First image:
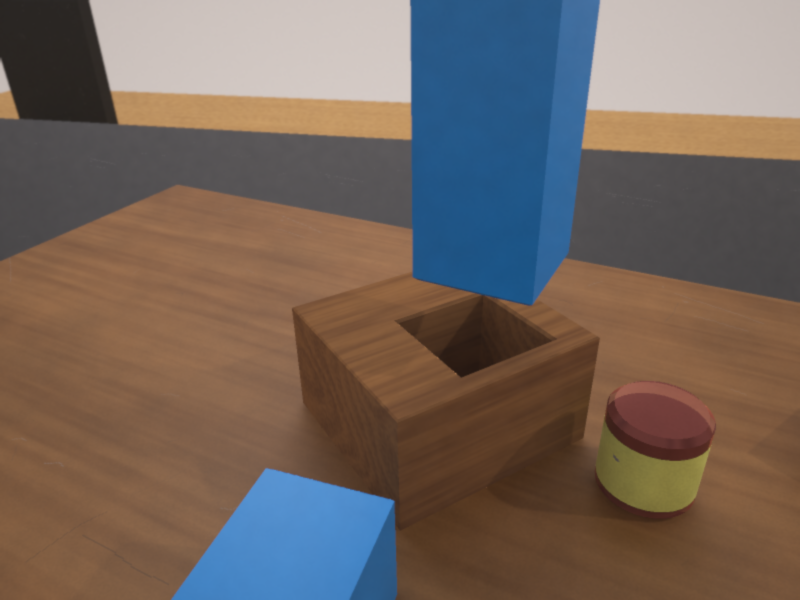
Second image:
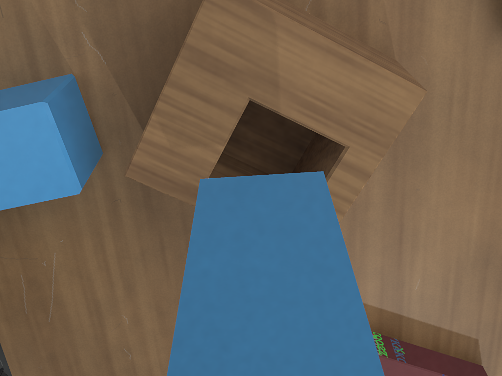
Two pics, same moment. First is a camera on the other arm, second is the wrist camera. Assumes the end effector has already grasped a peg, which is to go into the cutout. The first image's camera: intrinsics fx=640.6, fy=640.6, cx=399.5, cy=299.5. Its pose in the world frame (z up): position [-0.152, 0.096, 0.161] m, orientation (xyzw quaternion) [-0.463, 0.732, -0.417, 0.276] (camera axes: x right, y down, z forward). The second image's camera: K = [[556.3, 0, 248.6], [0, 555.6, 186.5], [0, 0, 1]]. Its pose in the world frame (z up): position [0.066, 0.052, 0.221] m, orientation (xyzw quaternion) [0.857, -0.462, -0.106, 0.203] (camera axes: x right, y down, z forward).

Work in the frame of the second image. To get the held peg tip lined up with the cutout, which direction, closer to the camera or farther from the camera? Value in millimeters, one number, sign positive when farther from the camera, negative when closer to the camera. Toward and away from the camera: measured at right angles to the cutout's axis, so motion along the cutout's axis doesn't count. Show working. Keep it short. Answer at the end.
The second image: tip at [264, 226], cutout at [272, 169]
The first image: tip at [492, 268], cutout at [473, 329]
Let g be the gap along the axis, d the offset away from the second image's camera, and s the offset to the right in the second image
s ≈ -4.2 mm
In the second image it looks 17.2 mm out along the axis: 0.42 g + 0.91 d + 0.02 s = 17.2
In the first image it looks 19.0 mm out along the axis: 0.84 g - 0.18 d + 0.51 s = 19.0
Solving: g = 26.6 mm, d = 6.7 mm
Answer: -6.7

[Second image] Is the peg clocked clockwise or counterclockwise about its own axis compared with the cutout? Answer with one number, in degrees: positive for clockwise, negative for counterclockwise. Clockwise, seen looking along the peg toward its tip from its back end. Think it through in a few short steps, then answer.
Across its tip, its midline runs from [210, 229] to [319, 222]
Matched to the cutout, that would run from [215, 204] to [312, 246]
So it's rolled about 31° counterclockwise
Answer: -31

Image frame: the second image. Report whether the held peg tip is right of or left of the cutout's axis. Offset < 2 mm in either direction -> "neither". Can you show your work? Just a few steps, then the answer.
Tip at [264, 226], cutout at [272, 169]
Gap along the axis ≈ 26.6 mm
Pushed straight in, it lands at [262, 188]
Its miss has a component of 12.0 px left
Scale that way ≈ 2.85 px/mm
Offset = 12.0 / 2.85 = 4.2 mm
Answer: left

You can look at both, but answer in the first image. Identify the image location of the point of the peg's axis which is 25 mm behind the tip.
[497, 190]

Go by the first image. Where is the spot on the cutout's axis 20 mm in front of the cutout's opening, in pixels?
[475, 276]

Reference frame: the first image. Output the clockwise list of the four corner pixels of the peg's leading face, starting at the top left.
[418, 280], [463, 237], [563, 256], [529, 305]

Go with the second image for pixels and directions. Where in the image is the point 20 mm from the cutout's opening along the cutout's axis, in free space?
[275, 195]

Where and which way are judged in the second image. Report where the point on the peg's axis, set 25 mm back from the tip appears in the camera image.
[267, 273]

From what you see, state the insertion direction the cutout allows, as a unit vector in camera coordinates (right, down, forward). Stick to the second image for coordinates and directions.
[-0.01, -0.45, 0.90]

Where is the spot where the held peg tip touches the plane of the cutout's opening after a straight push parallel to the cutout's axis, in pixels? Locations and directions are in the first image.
[488, 340]

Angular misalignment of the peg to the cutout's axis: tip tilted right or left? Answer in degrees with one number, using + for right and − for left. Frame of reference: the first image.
0

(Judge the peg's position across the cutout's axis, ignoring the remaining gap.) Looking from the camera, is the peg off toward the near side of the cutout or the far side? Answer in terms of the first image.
Near side

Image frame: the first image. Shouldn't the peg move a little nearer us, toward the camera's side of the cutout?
No
